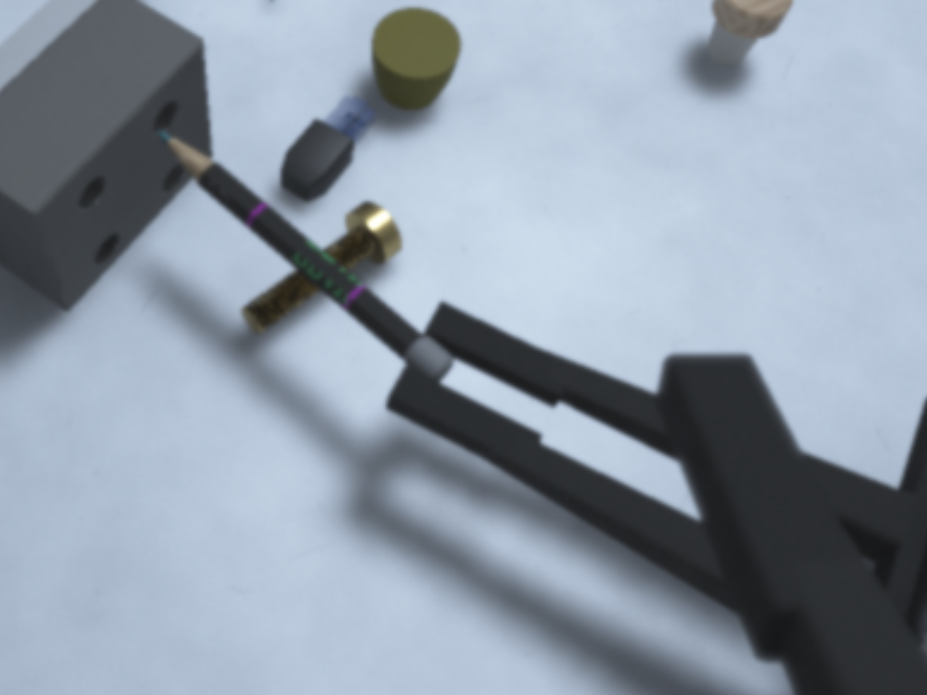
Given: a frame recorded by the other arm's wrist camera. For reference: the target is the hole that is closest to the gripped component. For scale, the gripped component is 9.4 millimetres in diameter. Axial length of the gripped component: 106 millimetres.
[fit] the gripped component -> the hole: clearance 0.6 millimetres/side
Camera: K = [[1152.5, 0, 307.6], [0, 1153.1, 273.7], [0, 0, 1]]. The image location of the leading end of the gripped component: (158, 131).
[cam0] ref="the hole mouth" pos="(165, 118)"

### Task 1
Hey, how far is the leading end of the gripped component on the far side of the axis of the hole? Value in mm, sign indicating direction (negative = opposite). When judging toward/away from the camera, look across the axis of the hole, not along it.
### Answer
-2.3

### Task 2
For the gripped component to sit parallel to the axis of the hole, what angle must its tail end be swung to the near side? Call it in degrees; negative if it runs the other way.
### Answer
-3.3

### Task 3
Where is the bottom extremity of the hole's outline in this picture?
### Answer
(155, 133)

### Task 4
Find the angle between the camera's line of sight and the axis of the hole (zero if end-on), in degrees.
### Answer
65.2

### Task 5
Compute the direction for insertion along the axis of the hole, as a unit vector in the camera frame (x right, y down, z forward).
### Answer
[-0.81, -0.53, 0.26]

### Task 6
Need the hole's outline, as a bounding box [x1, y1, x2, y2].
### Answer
[153, 101, 177, 134]

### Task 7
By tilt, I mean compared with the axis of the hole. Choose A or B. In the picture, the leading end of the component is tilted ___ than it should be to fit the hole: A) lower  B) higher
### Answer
B

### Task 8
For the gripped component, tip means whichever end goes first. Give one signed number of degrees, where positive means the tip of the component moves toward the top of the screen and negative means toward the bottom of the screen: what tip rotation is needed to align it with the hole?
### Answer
-7.0

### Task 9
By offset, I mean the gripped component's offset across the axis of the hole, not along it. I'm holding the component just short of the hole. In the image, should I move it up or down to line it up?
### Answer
up

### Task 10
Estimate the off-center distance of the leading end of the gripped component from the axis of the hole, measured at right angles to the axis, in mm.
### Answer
4.9
